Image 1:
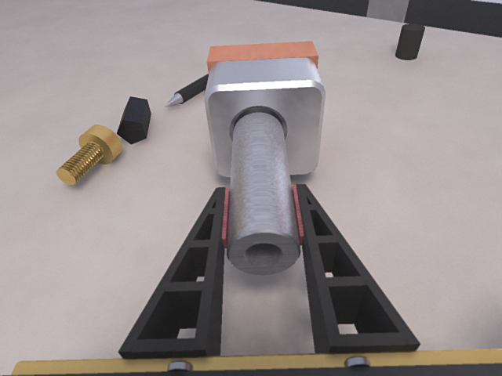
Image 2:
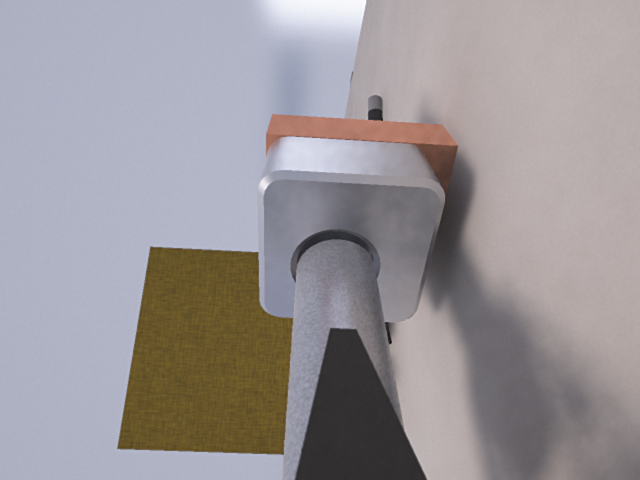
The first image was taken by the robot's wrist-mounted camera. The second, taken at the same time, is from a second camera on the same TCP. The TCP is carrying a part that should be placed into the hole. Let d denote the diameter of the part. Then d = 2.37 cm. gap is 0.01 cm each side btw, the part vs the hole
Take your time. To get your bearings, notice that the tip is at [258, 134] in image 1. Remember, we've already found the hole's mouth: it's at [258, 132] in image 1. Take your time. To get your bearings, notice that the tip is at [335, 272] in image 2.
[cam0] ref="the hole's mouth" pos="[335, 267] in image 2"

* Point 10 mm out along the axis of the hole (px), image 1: [258, 144]
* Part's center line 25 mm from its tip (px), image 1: [259, 167]
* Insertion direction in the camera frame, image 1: [-0.01, -0.67, 0.74]
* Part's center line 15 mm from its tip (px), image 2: [337, 305]
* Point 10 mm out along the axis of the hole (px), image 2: [336, 288]
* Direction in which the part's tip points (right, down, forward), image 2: [0.00, -0.55, 0.84]
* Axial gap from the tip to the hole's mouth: 2.3 mm
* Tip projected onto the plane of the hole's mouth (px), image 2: [335, 267]
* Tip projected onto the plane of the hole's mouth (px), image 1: [258, 132]
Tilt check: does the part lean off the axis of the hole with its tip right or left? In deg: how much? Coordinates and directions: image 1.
0.1 degrees left
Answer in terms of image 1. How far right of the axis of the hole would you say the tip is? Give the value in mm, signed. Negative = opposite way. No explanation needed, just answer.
-0.1
